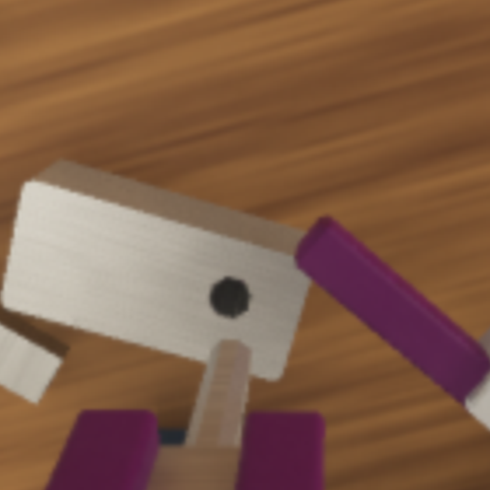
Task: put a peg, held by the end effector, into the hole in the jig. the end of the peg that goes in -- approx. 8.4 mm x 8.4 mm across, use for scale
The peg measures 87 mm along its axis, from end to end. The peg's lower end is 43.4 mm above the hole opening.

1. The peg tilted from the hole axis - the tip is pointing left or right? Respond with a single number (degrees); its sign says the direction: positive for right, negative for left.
1

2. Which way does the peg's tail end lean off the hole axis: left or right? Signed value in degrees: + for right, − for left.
-1

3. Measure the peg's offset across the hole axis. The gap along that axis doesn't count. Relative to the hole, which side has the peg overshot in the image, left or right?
Right

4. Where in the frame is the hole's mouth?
x=230, y=298

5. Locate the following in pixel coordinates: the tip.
x=231, y=358

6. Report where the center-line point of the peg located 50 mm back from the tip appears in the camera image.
x=210, y=455

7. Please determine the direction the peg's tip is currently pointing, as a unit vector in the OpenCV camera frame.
[-0.03, -0.37, 0.93]

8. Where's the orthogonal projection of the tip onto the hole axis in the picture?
x=218, y=354

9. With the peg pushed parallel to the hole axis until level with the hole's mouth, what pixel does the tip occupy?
x=241, y=301

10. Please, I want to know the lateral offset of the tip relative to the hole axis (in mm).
2.7 mm
